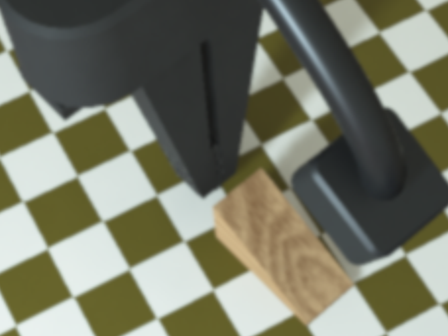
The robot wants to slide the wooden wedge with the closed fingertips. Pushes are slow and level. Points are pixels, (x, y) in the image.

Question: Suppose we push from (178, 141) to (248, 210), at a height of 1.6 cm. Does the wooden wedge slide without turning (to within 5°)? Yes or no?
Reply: Yes
